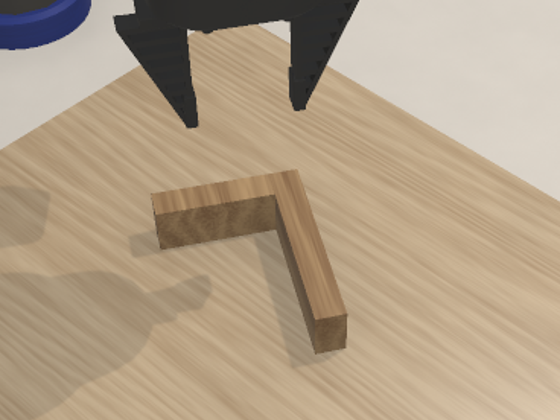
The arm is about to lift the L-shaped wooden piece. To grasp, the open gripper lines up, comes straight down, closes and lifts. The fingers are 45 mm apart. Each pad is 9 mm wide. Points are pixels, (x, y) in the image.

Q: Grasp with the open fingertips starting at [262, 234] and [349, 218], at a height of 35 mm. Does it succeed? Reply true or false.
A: false
